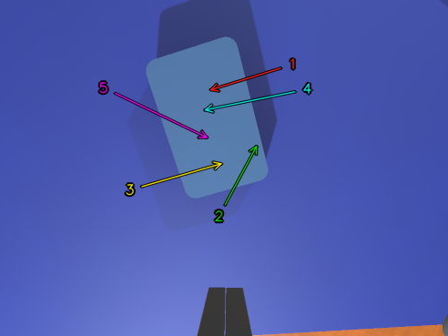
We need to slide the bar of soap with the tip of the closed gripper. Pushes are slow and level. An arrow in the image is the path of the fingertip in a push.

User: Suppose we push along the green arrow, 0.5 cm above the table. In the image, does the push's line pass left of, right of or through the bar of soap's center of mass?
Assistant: Right of it

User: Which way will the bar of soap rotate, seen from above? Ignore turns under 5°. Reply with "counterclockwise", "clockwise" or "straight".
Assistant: counterclockwise
